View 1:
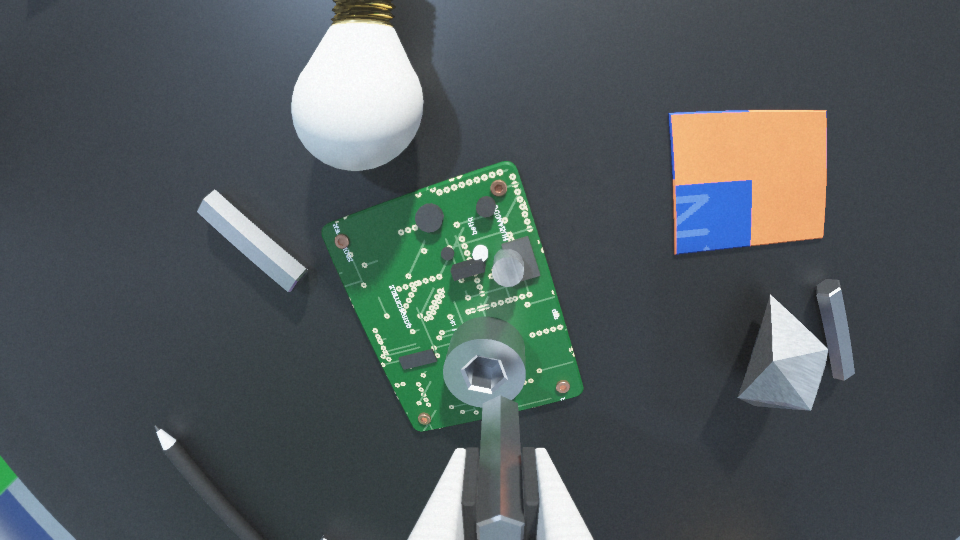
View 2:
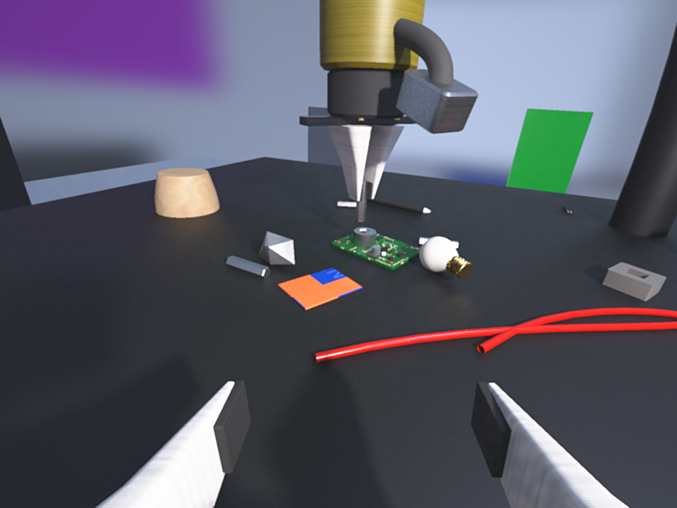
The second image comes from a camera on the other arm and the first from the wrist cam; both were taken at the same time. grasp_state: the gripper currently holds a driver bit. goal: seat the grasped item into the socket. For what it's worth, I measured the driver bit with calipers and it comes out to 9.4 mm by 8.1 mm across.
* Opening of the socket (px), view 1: (484, 374)
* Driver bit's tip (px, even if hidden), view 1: (500, 409)
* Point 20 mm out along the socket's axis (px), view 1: (477, 425)
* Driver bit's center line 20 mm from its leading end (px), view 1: (500, 469)
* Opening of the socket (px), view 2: (365, 231)
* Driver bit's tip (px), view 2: (360, 220)
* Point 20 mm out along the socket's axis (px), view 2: (367, 210)
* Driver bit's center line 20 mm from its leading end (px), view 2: (361, 198)
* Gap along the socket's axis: 11 mm
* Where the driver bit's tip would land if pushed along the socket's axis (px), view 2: (359, 230)
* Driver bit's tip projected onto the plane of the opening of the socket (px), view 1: (501, 384)
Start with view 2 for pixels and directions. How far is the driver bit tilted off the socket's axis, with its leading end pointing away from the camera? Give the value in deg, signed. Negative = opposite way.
2
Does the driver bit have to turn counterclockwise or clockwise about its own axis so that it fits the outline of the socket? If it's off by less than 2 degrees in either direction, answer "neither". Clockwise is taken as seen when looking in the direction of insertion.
Counterclockwise
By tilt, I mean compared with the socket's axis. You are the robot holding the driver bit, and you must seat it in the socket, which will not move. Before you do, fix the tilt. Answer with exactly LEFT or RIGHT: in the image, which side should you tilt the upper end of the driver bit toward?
RIGHT
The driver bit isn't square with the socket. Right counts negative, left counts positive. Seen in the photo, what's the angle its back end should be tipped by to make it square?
-2°
